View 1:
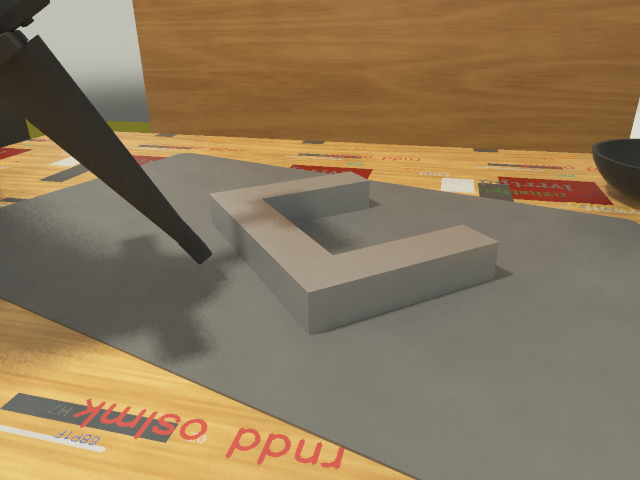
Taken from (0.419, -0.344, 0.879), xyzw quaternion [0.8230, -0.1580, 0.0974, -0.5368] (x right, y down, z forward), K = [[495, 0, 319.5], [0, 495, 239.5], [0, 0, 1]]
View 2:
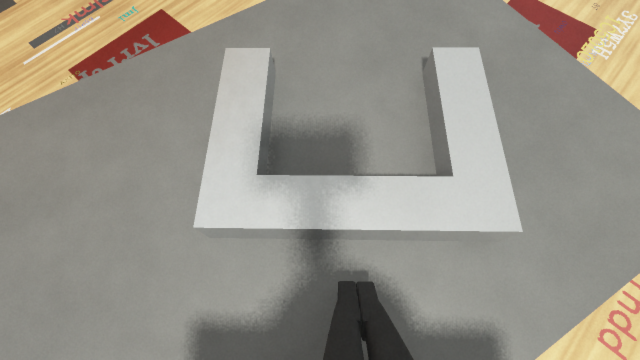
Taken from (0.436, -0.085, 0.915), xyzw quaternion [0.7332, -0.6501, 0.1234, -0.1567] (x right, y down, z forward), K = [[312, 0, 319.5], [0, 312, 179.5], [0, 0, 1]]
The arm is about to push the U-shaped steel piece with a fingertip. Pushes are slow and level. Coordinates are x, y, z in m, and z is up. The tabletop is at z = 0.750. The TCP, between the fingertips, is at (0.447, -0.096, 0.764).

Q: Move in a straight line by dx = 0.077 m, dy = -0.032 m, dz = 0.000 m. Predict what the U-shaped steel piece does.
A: It slides, and turns counterclockwise by about 25° (seen from above).

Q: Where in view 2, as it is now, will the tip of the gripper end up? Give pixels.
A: (426, 149)

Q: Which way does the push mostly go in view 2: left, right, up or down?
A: up

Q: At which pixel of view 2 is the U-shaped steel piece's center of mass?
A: (351, 157)
